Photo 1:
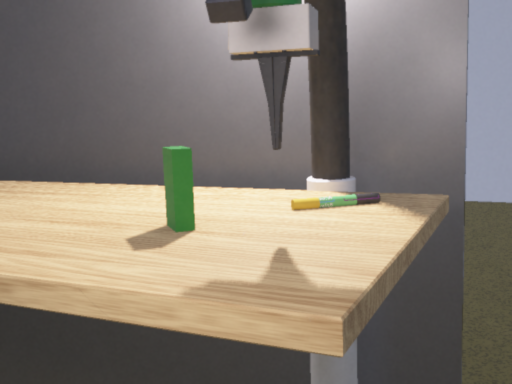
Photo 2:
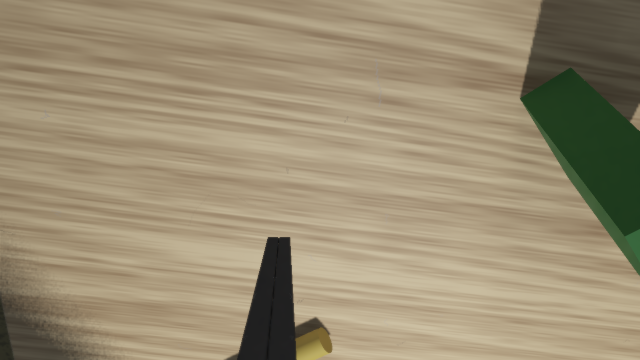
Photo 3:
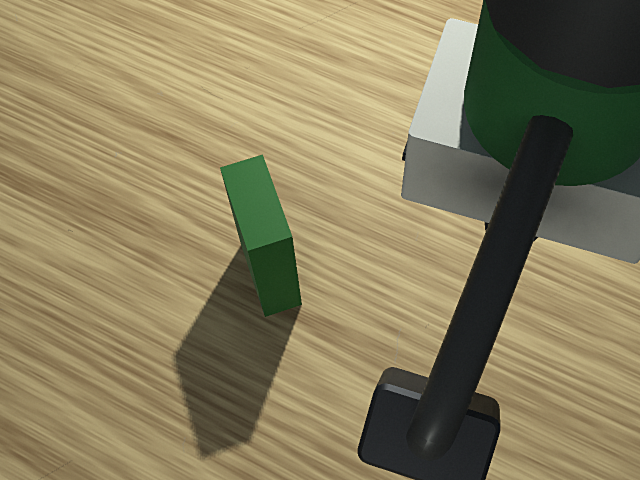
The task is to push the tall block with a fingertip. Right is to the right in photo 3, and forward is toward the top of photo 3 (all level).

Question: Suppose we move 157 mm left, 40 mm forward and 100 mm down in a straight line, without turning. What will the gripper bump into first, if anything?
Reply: The tall block
